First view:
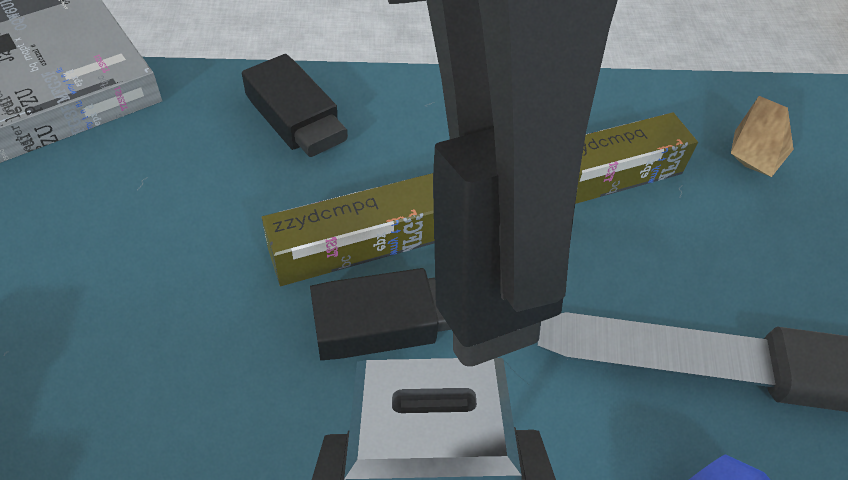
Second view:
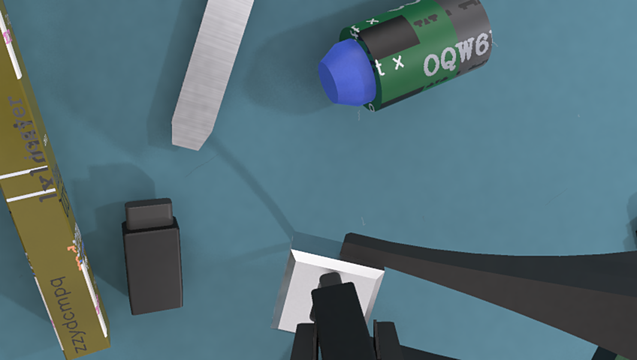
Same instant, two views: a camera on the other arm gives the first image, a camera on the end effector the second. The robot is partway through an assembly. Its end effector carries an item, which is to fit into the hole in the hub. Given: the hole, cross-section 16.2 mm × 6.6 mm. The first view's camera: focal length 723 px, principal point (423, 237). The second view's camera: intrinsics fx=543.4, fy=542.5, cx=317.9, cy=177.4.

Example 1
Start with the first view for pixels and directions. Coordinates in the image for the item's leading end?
(496, 343)
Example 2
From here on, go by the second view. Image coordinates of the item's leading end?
(332, 295)
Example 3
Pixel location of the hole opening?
(323, 302)
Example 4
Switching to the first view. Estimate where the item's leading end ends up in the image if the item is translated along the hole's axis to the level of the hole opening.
(494, 399)
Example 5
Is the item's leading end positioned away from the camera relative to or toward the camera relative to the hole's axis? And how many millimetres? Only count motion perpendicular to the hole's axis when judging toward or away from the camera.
1 mm away
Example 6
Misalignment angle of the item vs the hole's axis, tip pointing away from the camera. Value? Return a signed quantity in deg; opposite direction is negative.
7.8
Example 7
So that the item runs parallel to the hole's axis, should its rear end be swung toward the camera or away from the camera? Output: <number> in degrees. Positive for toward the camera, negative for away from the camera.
-7.8
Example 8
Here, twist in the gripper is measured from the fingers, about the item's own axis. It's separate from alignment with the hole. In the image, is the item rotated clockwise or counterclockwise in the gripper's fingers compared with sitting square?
counterclockwise
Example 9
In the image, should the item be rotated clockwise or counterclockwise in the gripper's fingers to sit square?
clockwise
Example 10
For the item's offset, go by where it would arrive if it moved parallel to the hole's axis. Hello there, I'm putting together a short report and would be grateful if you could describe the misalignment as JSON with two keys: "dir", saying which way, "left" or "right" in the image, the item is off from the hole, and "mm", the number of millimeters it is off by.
{"dir": "right", "mm": 12}
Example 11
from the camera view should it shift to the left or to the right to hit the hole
to the left
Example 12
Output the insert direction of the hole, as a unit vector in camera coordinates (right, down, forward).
[0.02, 0.86, 0.51]
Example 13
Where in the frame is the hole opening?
(434, 400)
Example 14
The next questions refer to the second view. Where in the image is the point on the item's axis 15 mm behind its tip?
(340, 327)
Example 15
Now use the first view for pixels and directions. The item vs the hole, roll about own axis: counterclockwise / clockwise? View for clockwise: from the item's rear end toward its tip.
Counterclockwise
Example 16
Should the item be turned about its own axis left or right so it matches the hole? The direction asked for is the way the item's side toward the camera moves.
Left
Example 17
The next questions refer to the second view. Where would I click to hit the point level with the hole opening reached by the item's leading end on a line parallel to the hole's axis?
(332, 272)
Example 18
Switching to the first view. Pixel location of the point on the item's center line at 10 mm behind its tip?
(498, 304)
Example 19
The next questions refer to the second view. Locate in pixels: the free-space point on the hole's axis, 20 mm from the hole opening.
(322, 340)
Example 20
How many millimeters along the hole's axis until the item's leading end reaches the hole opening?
14 mm
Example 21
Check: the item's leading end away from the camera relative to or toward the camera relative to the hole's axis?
Toward
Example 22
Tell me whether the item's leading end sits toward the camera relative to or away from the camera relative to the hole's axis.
Toward
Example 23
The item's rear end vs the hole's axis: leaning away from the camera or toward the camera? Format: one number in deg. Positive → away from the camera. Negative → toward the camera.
2.3
